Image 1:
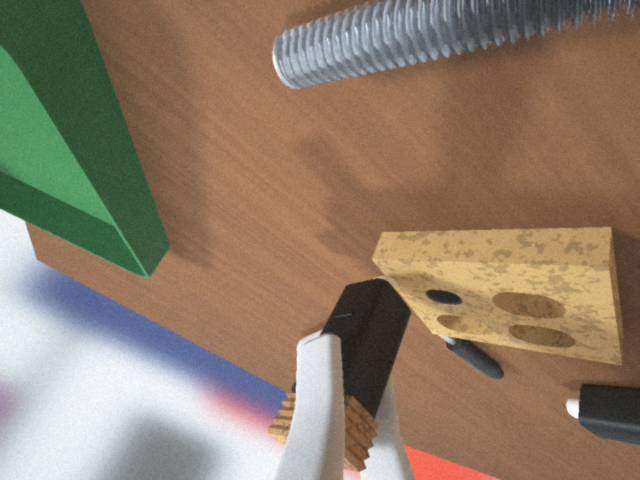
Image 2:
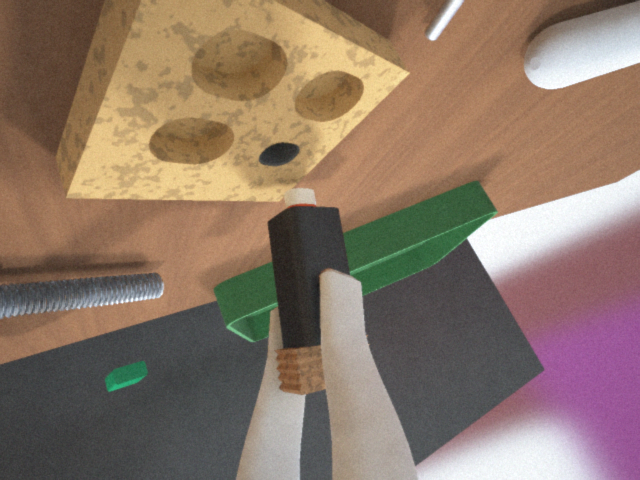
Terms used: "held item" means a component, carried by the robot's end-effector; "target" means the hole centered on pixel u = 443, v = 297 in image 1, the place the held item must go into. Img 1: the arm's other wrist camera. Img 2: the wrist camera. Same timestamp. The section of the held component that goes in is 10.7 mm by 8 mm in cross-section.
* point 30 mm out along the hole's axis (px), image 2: (320, 244)
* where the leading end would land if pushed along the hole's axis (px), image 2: (295, 183)
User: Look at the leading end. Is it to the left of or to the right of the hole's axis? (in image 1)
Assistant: left
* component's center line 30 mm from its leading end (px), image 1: (355, 349)
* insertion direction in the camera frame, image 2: [-0.40, -0.87, 0.29]
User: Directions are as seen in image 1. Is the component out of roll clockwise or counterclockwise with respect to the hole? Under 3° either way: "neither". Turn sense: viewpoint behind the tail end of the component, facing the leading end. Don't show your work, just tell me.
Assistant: counterclockwise
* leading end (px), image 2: (299, 192)
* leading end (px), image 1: (384, 283)
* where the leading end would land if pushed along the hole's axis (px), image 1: (387, 275)
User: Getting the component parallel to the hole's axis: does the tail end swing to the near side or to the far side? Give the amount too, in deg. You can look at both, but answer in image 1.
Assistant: far side, 15.9°
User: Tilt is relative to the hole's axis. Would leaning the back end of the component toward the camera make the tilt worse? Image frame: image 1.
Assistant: Yes
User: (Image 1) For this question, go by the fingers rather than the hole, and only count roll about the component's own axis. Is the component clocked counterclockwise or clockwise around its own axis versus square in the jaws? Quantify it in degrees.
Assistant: counterclockwise, 7.1°
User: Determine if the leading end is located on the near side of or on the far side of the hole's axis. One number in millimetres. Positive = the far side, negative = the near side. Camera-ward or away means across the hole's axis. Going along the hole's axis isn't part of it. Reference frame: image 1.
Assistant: -2.8
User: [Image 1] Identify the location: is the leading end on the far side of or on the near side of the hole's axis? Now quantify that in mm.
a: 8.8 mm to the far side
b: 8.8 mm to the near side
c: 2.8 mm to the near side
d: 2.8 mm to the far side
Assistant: c
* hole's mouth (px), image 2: (279, 154)
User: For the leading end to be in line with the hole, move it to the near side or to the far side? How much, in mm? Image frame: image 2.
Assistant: near side, 21.6 mm
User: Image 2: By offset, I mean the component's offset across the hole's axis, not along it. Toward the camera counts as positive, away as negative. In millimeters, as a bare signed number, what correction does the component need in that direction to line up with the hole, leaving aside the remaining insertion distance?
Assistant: 21.6
